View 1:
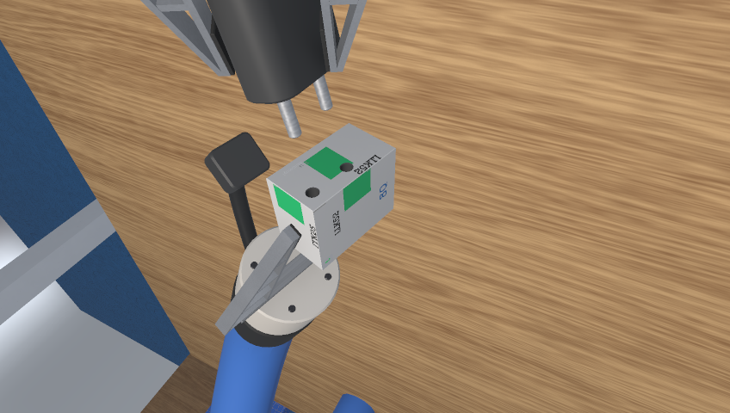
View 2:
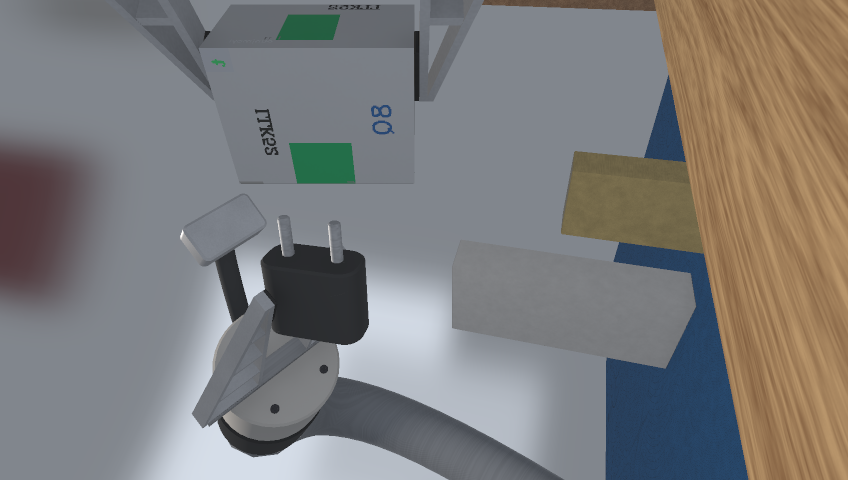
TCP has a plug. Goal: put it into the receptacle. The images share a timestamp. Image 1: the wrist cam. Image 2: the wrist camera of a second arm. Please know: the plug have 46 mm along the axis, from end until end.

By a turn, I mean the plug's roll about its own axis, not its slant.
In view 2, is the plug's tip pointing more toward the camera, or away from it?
toward
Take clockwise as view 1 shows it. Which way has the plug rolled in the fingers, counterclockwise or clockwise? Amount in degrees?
clockwise, 30.7°
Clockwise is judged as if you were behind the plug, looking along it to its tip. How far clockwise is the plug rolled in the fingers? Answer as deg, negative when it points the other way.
30.7
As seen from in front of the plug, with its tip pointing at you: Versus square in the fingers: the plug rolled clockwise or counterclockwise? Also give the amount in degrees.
counterclockwise, 30.7°
